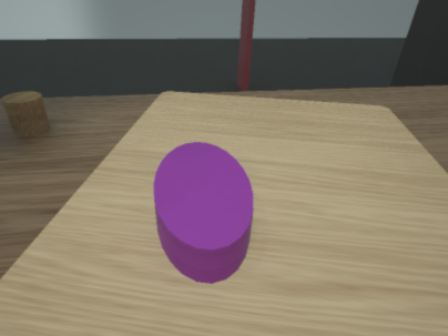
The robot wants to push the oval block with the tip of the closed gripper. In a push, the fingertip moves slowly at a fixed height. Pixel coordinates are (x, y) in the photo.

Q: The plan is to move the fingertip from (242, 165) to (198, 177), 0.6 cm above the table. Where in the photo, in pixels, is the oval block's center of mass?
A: (202, 198)

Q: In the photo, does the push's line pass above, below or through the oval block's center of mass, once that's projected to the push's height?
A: Above it

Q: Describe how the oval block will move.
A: It slides, and turns counterclockwise by about 20° (seen from above).
